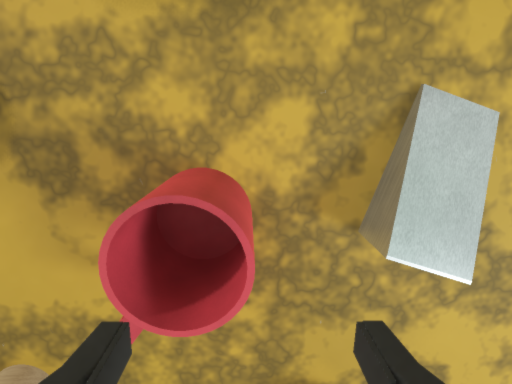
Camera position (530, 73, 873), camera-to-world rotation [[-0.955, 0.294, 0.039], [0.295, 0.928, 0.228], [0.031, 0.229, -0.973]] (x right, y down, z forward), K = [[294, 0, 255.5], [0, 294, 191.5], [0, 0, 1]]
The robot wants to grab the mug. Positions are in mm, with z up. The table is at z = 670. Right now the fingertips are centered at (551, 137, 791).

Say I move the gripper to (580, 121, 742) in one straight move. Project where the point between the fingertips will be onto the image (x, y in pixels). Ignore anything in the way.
(176, 254)

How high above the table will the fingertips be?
72 mm

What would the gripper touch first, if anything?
The mug

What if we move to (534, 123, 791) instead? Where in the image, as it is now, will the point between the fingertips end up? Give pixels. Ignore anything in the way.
(281, 286)

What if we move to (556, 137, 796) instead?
(229, 353)

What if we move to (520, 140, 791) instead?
(337, 318)

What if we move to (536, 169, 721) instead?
(286, 289)
